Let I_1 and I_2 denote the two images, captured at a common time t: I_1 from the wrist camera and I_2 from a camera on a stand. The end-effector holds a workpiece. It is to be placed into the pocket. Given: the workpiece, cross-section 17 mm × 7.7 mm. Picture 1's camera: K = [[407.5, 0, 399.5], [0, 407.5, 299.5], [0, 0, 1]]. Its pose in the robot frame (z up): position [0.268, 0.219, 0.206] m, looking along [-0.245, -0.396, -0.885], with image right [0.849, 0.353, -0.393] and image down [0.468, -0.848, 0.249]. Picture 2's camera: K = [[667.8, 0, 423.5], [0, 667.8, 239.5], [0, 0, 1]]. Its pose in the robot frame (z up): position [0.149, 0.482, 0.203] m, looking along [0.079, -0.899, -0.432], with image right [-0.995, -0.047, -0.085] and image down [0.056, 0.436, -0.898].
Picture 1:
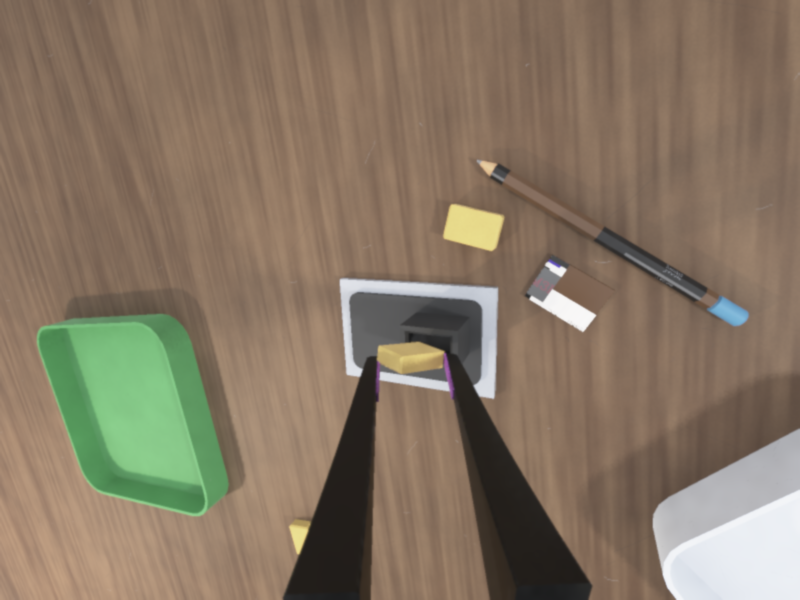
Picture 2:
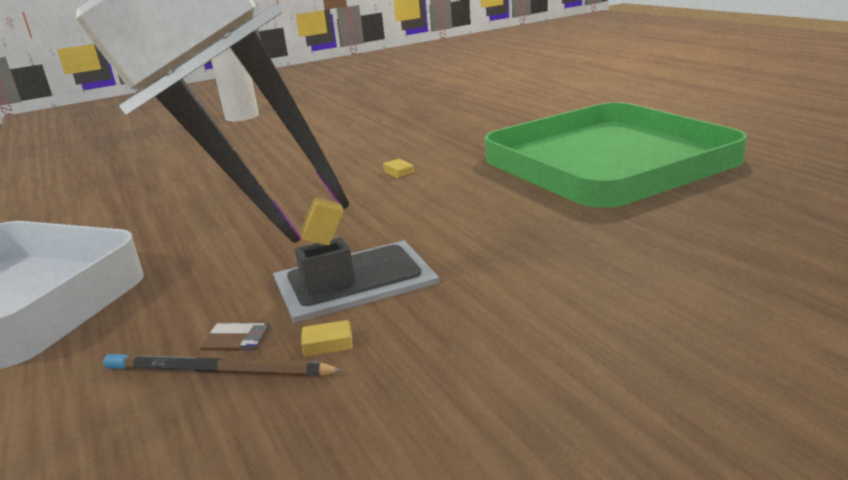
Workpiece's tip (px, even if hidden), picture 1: (431, 354)
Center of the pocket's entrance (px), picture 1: (428, 347)
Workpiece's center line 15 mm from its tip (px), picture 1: (407, 357)
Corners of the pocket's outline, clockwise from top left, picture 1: (407, 333), (449, 338), (449, 362), (408, 356)
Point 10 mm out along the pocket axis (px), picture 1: (421, 355)
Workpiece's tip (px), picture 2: (313, 240)
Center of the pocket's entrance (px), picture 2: (322, 248)
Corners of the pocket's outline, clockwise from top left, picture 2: (302, 248), (336, 240), (342, 248), (306, 256)
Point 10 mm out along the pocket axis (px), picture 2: (319, 233)
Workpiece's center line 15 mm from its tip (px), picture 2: (322, 219)
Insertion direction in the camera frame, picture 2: [0.08, 0.90, 0.43]
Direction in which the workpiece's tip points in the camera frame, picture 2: [-0.41, 0.82, 0.40]
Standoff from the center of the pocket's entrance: 6.5 mm
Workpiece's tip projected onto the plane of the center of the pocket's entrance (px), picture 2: (315, 249)
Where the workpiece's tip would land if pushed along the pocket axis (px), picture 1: (436, 349)
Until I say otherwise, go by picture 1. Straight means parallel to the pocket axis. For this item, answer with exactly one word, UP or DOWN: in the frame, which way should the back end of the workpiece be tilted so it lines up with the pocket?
DOWN
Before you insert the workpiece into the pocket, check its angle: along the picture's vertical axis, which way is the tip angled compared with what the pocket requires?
Down
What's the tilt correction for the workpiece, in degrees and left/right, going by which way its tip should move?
27° left
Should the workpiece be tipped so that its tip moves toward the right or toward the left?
Its tip should move toward the left.
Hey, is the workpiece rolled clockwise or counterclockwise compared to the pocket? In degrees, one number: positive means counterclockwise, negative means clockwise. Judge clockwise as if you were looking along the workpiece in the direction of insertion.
-3
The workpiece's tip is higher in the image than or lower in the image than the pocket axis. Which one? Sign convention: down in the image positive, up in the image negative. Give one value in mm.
0.2
